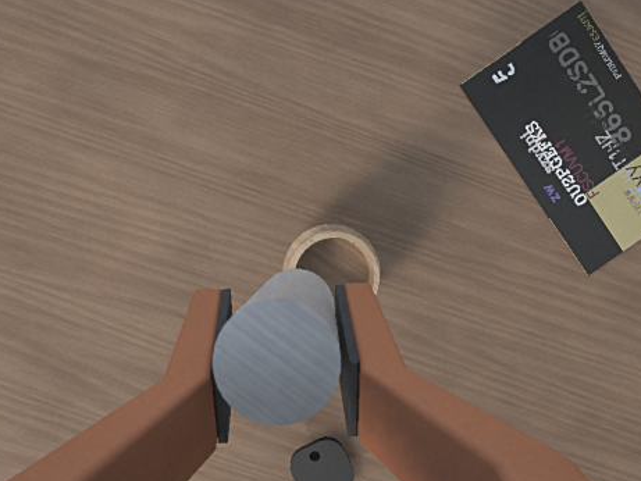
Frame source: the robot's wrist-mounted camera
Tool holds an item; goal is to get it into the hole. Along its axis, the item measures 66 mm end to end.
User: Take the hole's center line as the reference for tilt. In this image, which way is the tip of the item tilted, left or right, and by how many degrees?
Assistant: Right, 2 degrees
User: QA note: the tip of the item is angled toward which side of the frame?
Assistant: Right
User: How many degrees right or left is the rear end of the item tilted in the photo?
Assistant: 2° left.
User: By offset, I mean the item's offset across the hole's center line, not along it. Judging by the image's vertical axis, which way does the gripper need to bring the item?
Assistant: Up
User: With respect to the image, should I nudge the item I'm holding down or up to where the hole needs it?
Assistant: up
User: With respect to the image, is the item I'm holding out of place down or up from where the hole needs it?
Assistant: down
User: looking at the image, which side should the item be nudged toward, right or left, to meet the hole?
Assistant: right
